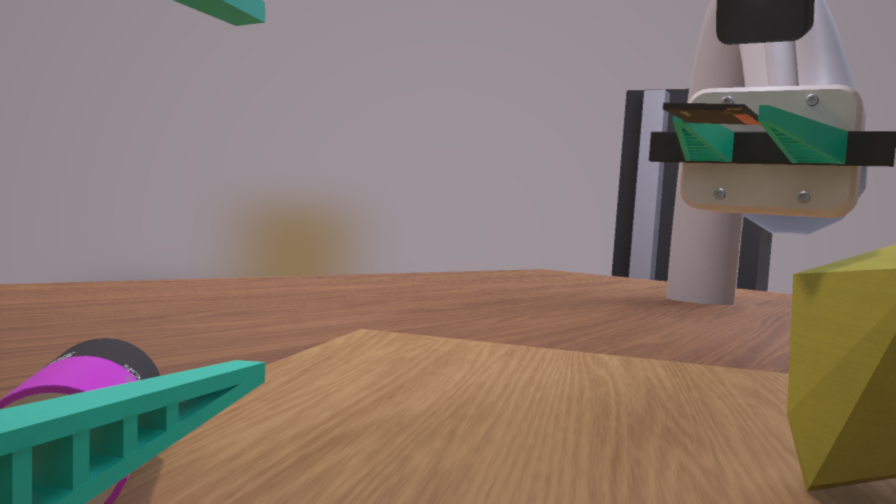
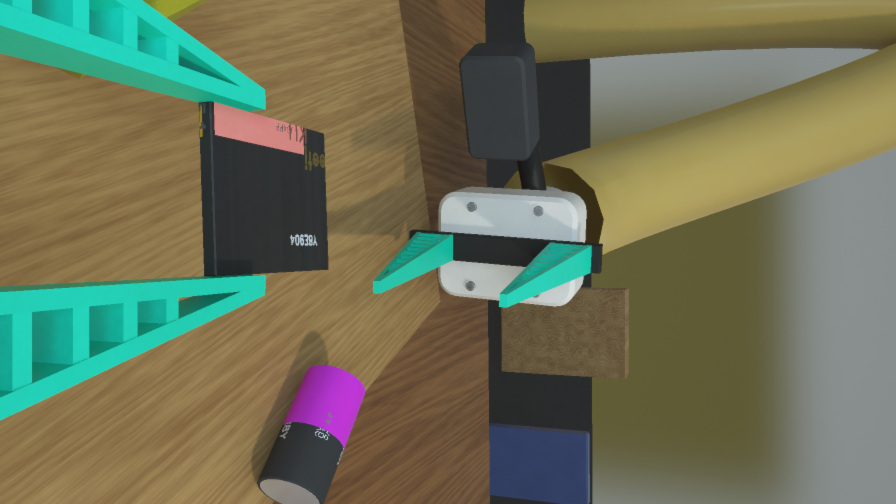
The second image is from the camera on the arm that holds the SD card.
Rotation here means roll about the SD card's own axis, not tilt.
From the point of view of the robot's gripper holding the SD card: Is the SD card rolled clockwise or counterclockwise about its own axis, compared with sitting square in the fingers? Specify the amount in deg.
counterclockwise, 2°

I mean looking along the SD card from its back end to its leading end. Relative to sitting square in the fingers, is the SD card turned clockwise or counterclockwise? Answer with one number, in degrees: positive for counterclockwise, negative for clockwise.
+2

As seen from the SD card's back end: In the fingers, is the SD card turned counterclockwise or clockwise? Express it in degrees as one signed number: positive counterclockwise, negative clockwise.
+2
